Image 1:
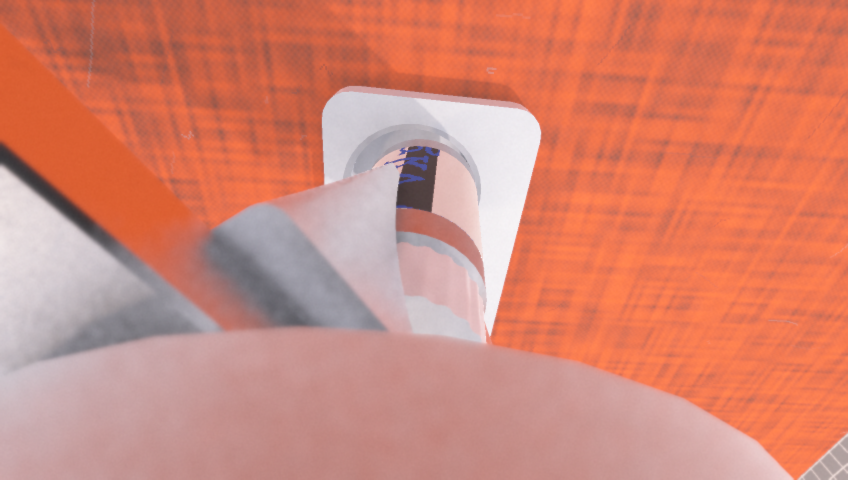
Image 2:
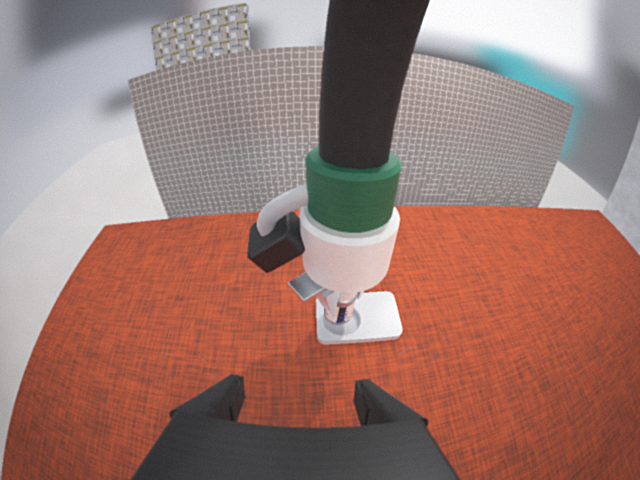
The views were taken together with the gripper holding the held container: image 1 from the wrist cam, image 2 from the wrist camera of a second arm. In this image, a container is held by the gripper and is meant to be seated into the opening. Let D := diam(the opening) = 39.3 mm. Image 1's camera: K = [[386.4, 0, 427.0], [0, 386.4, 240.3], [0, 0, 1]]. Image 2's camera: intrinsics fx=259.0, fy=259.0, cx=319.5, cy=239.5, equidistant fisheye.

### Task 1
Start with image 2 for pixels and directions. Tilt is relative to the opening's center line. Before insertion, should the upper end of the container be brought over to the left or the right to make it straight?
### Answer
left
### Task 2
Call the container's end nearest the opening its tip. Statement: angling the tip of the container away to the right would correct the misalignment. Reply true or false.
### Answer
true
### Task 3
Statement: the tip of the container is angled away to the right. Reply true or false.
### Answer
false
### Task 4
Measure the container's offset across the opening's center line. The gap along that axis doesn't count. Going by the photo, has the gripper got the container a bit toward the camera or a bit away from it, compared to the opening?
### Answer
A bit away from the camera, 2.0 mm.
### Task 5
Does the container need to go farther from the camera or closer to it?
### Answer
Closer to the camera, by 2.0 mm.
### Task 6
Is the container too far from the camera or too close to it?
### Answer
Too far from the camera, by 2.0 mm.
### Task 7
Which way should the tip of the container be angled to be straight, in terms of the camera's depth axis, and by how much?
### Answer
Toward the camera, 3.0°
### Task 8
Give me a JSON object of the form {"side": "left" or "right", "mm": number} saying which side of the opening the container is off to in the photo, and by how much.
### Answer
{"side": "left", "mm": 5.6}
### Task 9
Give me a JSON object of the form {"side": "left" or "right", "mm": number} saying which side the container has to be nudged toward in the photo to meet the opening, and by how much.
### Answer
{"side": "right", "mm": 5.6}
